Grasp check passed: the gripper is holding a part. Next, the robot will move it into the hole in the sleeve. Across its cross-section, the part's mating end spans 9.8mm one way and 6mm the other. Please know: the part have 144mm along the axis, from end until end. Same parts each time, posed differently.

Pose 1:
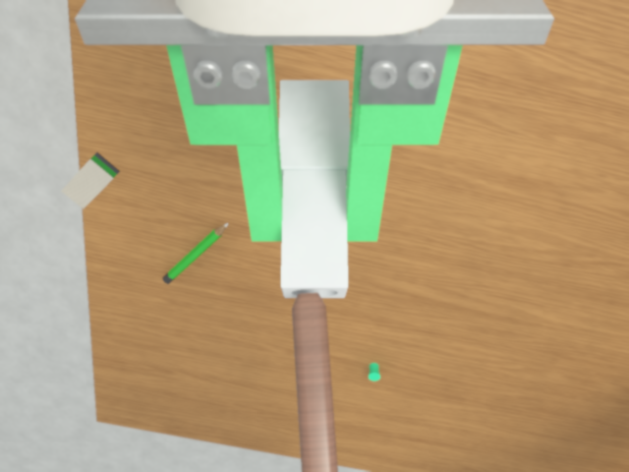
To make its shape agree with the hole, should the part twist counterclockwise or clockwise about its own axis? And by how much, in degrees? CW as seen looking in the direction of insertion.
0.0°
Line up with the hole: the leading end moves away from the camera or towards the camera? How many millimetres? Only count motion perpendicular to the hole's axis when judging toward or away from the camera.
4.0 mm away
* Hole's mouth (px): (314, 293)

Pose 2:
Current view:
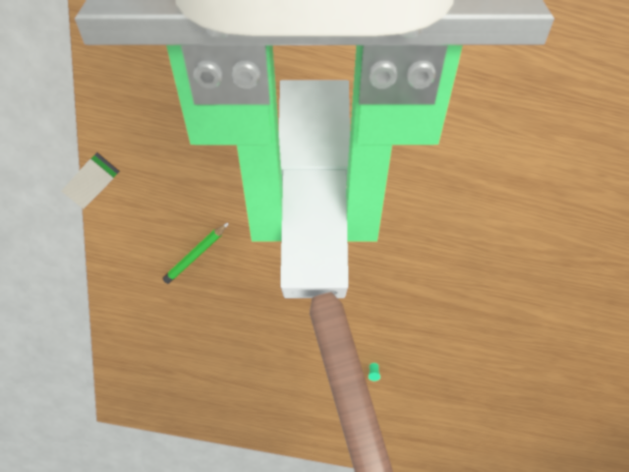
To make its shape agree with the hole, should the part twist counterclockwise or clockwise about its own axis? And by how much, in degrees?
0.0°
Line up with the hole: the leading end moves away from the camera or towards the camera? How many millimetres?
4.5 mm away
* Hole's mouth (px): (314, 293)

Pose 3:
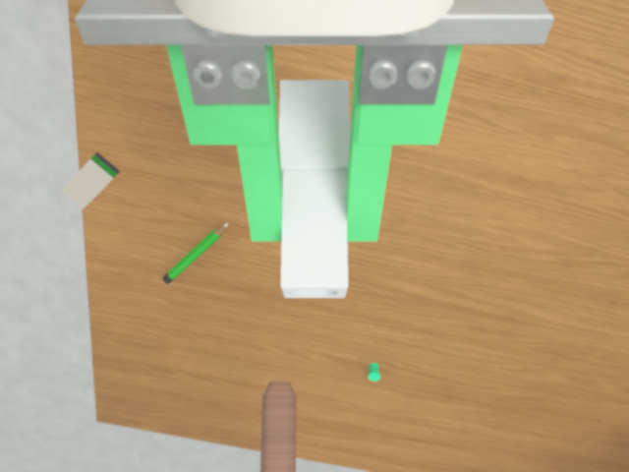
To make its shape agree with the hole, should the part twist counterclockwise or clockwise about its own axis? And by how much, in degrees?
0.0°
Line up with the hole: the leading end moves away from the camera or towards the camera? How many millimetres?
8.3 mm towards
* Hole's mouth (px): (314, 293)

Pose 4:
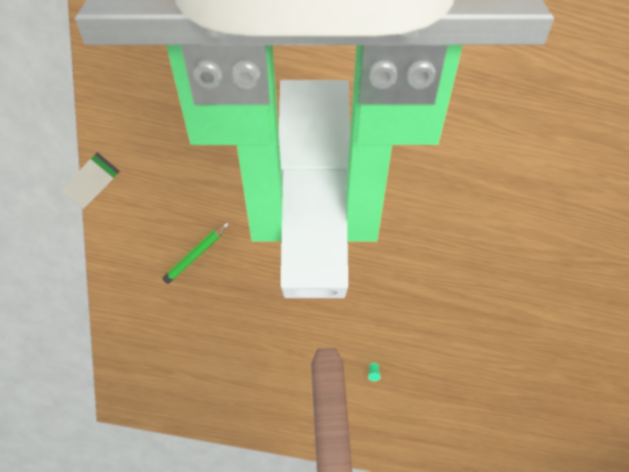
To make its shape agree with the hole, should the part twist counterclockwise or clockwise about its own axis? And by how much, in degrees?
0.0°
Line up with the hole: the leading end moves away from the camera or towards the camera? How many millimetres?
10.4 mm towards
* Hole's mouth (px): (314, 293)

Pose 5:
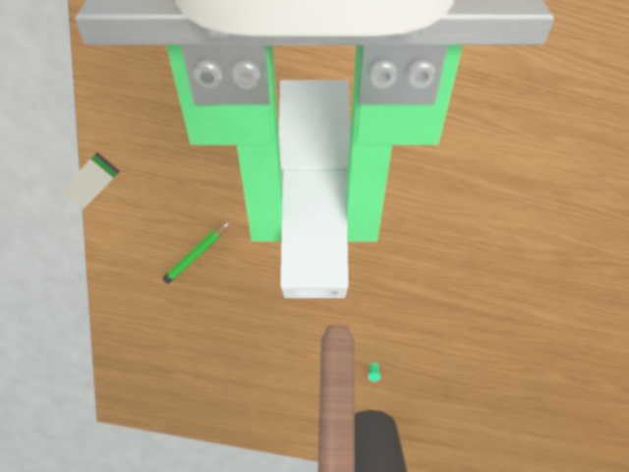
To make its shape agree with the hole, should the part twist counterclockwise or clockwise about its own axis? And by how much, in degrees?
26.1° counterclockwise
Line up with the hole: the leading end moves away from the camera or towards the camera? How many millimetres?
2.5 mm away
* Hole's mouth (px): (314, 293)

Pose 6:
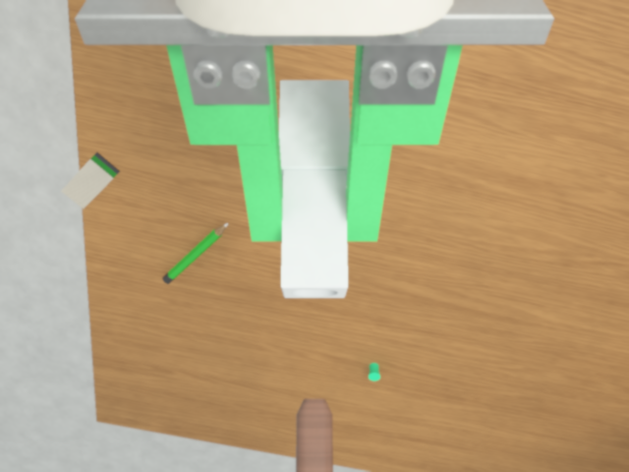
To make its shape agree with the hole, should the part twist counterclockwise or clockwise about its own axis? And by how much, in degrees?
0.0°
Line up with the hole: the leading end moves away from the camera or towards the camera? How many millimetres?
0.0 mm
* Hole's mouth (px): (314, 293)

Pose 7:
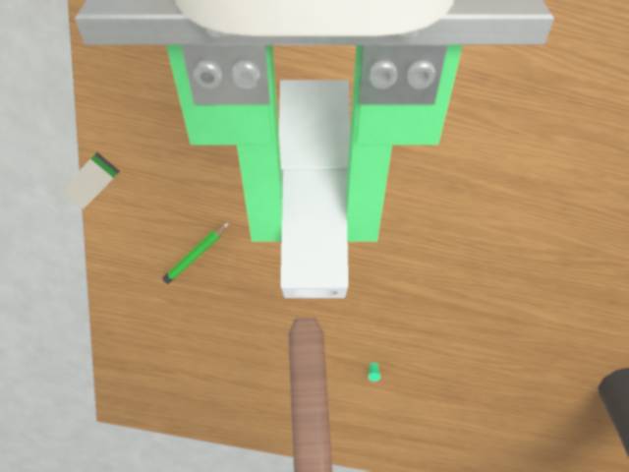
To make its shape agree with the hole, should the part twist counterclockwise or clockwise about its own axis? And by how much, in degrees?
7.5° clockwise
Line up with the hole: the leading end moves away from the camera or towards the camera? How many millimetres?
6.1 mm away
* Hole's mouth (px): (314, 293)

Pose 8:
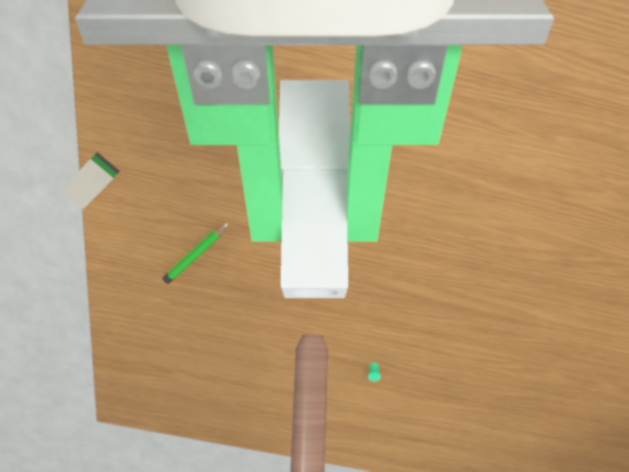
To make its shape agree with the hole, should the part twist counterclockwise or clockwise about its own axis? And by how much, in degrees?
22.0° counterclockwise
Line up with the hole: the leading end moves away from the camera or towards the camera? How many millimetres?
3.9 mm towards
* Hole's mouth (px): (314, 293)
